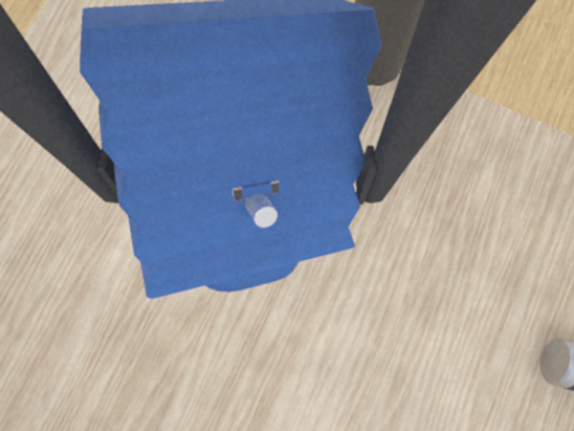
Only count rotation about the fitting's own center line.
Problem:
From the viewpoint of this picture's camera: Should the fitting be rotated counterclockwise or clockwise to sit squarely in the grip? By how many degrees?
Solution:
Clockwise, 21 deg
